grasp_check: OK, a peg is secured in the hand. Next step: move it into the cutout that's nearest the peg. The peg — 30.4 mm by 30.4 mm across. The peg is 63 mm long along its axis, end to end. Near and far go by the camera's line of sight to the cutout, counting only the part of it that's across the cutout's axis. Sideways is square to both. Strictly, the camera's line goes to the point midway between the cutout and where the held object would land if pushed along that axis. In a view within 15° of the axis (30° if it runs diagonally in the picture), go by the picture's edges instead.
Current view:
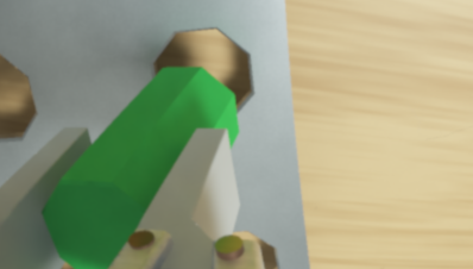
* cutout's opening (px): [202, 78]
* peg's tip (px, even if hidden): [190, 112]
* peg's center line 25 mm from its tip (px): [162, 153]
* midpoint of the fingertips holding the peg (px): [148, 167]
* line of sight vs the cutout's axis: 22.9 degrees
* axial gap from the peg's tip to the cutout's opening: 15.0 mm
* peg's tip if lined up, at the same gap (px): [196, 97]
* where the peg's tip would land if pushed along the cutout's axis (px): [197, 93]

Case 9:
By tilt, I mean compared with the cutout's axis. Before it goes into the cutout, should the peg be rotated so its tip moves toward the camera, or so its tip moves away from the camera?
It should be rotated so its tip moves away from the camera.

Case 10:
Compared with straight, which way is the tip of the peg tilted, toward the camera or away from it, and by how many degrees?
Toward the camera, 4.7°

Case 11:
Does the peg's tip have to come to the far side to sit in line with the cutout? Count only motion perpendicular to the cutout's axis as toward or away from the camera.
no

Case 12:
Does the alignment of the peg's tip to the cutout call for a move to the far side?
no
